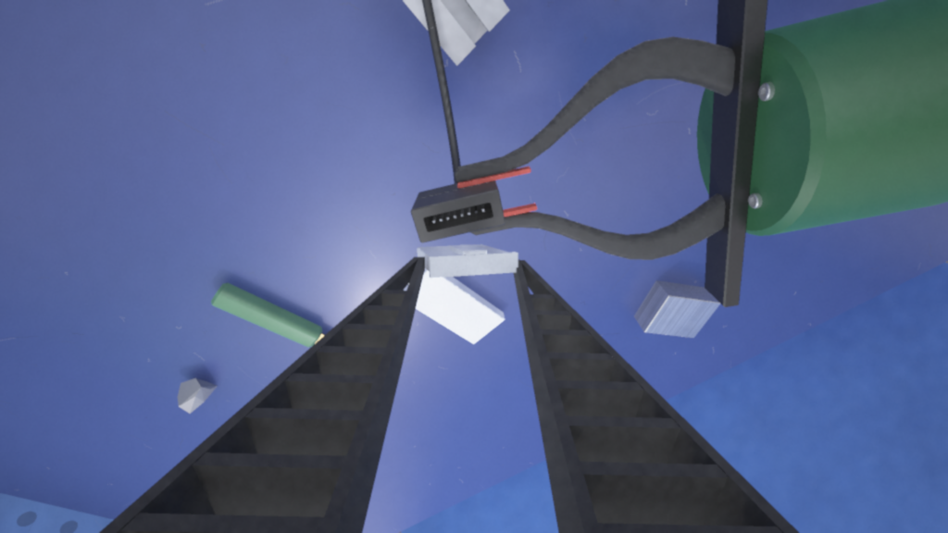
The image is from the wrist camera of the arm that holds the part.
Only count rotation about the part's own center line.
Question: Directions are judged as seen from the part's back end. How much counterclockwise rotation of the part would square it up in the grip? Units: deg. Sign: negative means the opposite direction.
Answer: -3

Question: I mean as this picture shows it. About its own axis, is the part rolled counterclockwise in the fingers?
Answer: yes
